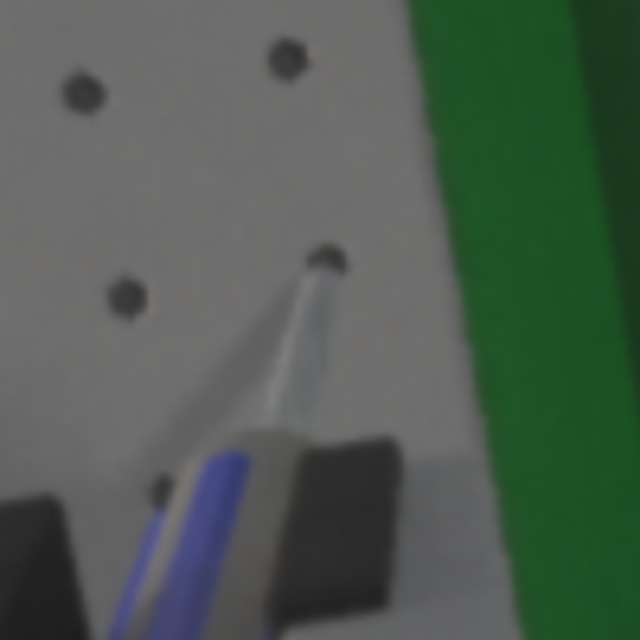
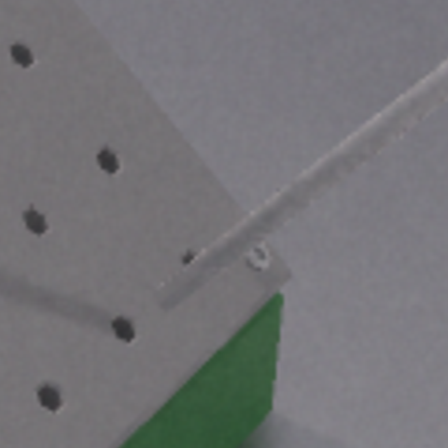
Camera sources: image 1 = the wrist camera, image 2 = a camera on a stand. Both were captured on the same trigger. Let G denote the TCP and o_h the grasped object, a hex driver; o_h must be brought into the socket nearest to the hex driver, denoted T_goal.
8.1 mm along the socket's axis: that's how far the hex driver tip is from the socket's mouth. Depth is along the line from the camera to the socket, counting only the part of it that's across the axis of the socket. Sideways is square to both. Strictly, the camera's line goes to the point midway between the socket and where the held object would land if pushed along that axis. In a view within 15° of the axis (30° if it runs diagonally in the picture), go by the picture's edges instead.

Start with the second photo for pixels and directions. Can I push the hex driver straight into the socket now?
Yes. It's lined up and straight, so slide it straight in.
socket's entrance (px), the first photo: (328, 265)
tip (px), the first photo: (323, 284)
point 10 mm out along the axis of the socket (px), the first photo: (322, 289)
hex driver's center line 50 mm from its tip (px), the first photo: (285, 437)
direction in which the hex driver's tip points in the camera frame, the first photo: [-0.03, -0.23, 0.97]
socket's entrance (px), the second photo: (125, 328)
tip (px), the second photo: (162, 300)
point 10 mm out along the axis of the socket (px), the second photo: (171, 293)
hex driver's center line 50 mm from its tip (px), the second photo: (423, 99)
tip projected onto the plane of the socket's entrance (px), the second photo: (125, 328)
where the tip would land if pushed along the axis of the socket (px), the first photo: (328, 266)
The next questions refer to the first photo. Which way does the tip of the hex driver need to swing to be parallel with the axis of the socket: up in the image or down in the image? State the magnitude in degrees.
0°
